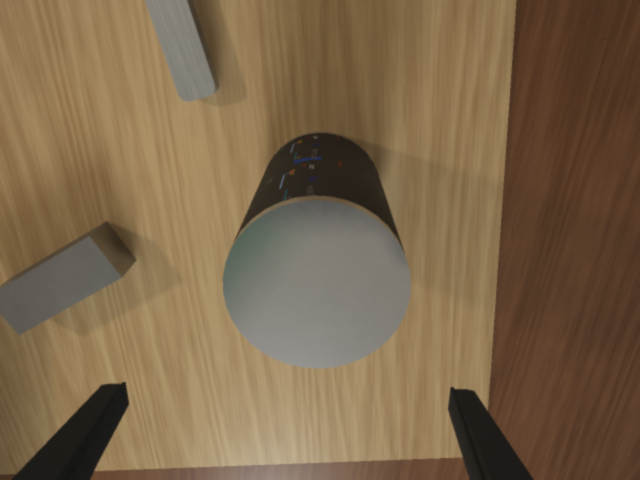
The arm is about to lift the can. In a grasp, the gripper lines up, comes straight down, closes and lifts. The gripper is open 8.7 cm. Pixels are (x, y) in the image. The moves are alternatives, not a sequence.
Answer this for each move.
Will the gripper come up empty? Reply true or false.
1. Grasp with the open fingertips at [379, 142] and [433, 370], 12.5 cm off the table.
true
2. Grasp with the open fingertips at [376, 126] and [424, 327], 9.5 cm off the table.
true
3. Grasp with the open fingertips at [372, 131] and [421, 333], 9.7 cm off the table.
true
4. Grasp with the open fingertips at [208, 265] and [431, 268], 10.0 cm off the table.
false
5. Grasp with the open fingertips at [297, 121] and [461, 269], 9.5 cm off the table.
true
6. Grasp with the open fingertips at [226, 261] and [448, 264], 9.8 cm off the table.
false
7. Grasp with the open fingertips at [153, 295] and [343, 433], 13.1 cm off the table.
true
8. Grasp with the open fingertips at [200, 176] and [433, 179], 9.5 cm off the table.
true
